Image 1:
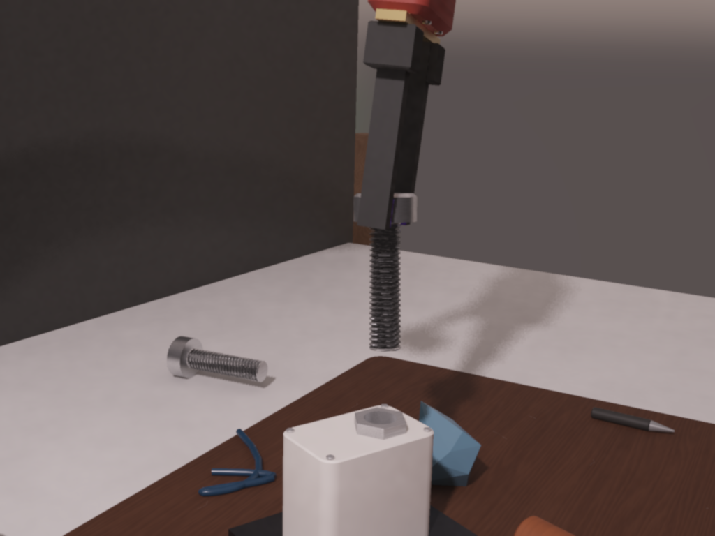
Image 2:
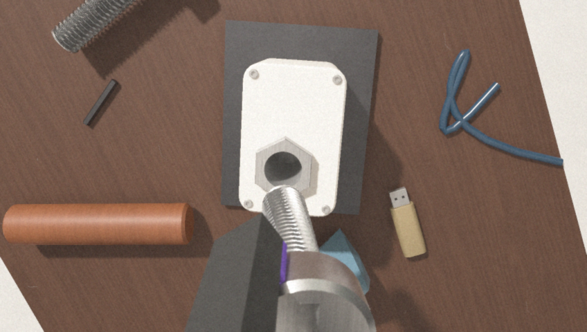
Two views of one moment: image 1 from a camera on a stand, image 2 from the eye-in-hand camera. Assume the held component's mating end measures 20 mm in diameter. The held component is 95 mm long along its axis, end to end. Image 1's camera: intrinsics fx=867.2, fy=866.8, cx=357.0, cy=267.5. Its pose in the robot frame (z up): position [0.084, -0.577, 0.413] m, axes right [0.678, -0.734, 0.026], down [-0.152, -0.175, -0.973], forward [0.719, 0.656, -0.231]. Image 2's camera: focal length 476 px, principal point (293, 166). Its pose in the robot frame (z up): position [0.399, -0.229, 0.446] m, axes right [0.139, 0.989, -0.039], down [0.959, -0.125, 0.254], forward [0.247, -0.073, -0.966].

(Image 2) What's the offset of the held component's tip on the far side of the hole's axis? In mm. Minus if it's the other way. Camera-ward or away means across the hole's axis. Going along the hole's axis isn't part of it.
3.8

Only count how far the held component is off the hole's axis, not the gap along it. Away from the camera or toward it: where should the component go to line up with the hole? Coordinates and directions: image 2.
Toward it

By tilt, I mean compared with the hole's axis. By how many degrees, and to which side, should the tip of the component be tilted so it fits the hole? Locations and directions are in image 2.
8° to the right

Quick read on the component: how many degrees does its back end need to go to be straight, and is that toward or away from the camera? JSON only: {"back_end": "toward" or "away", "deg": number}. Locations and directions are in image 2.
{"back_end": "toward", "deg": 2}

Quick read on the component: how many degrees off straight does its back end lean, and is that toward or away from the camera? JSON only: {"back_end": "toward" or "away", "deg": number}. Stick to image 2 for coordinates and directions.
{"back_end": "away", "deg": 2}
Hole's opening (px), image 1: (380, 417)
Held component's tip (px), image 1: (384, 348)
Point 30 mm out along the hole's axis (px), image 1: (381, 371)
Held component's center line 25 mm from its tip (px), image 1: (385, 308)
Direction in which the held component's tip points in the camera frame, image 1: [0.00, 1.00, 0.10]
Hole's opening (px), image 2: (283, 170)
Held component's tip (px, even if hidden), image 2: (283, 204)
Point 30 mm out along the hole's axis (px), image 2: (279, 186)
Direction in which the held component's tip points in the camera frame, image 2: [-0.08, -0.32, 0.94]
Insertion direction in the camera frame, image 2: [0.04, -0.25, 0.97]
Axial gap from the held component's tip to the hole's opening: 43.0 mm
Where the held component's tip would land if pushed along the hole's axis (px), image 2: (288, 178)
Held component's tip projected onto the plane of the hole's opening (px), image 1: (382, 414)

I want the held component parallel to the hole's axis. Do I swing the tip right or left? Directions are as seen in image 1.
Left
